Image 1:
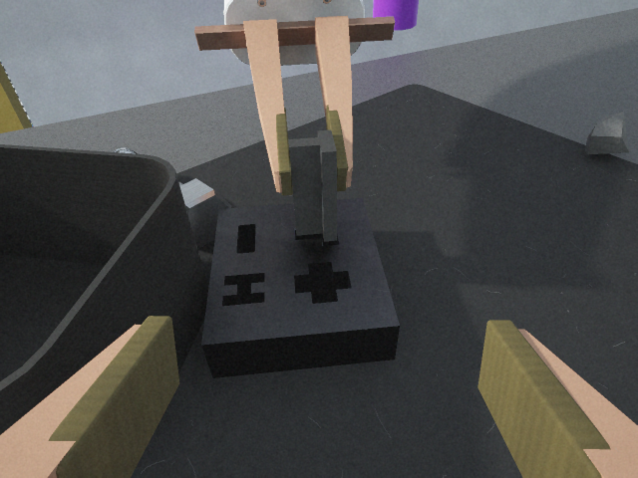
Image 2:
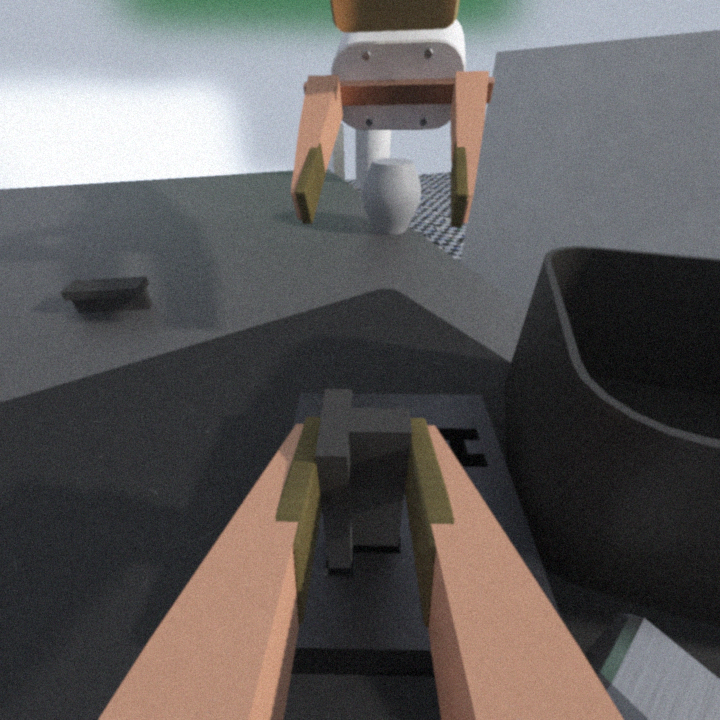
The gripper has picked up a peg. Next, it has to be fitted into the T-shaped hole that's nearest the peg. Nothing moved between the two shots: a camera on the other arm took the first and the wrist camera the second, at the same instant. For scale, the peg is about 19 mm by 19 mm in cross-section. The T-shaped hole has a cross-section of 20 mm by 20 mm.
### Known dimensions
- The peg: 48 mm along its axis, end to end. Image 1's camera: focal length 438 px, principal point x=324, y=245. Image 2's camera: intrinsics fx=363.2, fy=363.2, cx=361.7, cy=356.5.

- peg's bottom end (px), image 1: x=315, y=229
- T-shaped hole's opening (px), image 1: x=315, y=232
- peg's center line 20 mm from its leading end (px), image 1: x=313, y=196
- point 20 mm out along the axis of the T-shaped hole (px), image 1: x=313, y=199
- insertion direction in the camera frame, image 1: [0.02, 0.75, 0.66]
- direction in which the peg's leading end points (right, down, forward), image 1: [0.02, 0.75, 0.66]
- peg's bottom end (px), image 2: x=364, y=533
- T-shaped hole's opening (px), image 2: x=364, y=537
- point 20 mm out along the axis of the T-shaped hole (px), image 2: x=364, y=499
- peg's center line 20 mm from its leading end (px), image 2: x=364, y=494
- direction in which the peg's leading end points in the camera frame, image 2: [0.00, 0.80, 0.60]
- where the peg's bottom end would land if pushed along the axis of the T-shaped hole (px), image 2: x=364, y=536
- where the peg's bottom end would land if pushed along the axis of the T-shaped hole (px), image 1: x=315, y=232
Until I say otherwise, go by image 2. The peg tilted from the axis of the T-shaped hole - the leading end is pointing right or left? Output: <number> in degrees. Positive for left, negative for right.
0
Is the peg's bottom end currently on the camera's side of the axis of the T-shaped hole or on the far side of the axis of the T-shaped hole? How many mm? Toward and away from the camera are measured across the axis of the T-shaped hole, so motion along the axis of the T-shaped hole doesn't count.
0.3 mm to the far side
